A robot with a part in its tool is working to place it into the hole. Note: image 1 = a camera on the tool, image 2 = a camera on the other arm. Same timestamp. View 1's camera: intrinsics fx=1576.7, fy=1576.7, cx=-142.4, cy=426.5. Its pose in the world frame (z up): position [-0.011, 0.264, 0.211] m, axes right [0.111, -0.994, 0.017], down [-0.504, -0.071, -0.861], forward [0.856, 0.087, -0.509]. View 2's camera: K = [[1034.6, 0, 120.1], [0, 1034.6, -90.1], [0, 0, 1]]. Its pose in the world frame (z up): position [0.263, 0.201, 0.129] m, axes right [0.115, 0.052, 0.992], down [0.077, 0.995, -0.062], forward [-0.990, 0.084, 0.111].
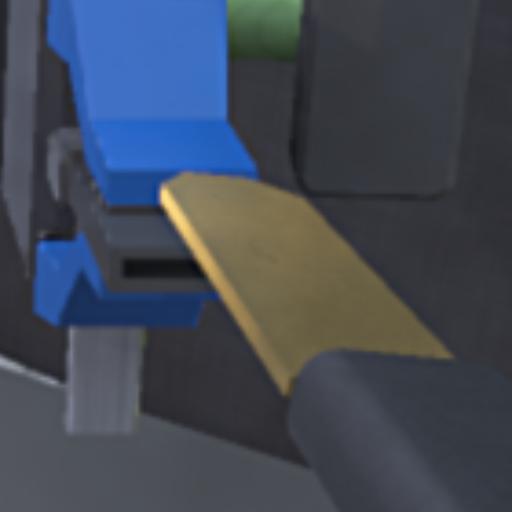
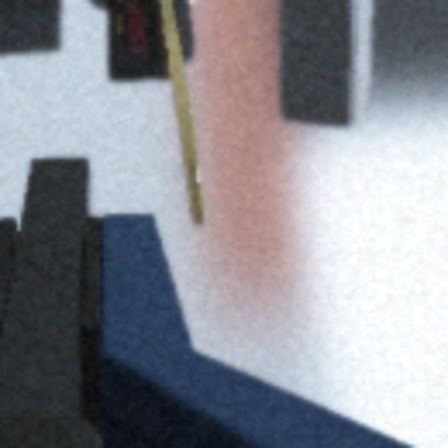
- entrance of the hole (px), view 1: (189, 269)
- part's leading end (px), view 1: (216, 179)
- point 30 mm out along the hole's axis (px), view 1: (245, 363)
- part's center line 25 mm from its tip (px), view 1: (270, 248)
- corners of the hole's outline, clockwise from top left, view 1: (123, 259), (256, 259), (254, 279), (122, 279)
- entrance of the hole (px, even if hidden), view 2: (63, 247)
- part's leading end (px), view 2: (196, 196)
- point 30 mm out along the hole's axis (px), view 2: (74, 127)
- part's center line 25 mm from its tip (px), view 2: (182, 109)
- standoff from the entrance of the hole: 11.0 mm
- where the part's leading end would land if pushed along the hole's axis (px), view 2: (205, 247)
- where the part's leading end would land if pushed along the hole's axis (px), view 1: (196, 153)

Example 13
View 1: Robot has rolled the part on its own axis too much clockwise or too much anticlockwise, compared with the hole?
clockwise

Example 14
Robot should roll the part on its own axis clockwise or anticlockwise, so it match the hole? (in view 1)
anticlockwise

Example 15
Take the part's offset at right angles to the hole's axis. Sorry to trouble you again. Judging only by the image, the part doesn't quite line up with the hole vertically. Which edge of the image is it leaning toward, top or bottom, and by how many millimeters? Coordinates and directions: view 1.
Top, 14.0 mm

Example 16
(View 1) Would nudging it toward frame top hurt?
Yes
